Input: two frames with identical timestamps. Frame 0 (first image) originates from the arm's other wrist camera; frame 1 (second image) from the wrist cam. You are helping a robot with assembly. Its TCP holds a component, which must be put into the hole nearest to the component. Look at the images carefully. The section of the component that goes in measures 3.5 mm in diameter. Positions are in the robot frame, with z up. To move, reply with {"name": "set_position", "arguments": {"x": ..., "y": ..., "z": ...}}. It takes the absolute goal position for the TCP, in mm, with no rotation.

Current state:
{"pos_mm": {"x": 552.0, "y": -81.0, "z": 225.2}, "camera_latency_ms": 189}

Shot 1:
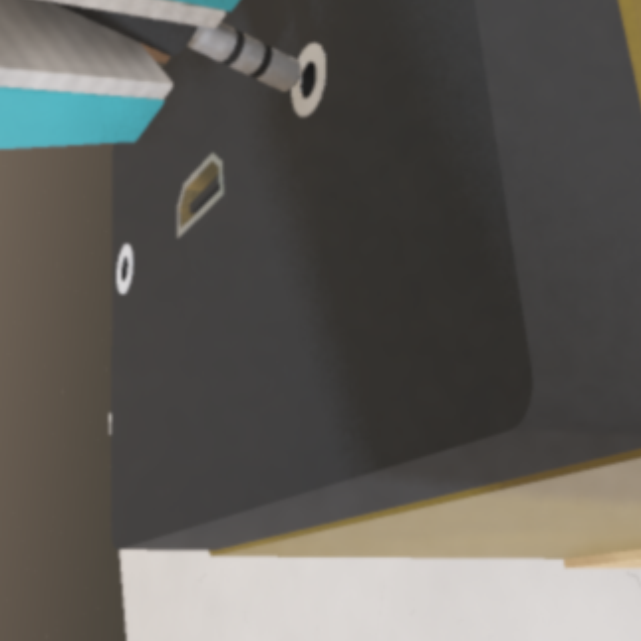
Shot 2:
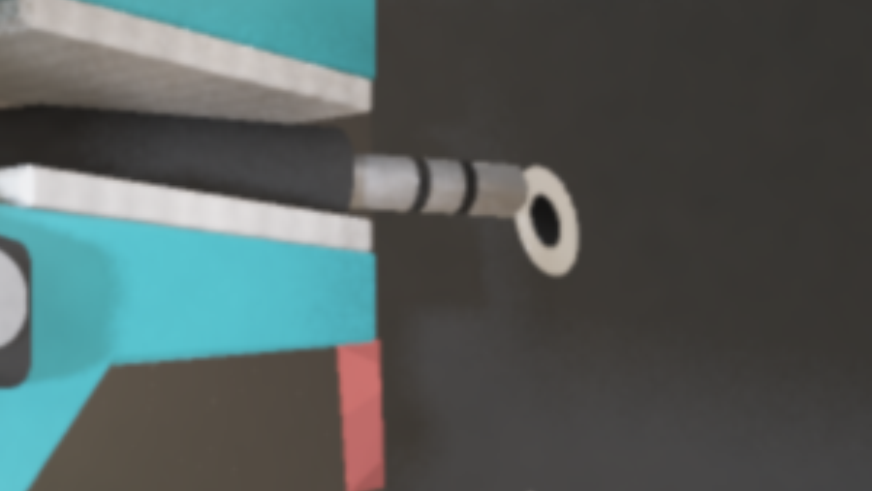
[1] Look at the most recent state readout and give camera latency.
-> 189 ms
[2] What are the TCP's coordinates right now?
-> {"x": 552.0, "y": -81.0, "z": 225.2}
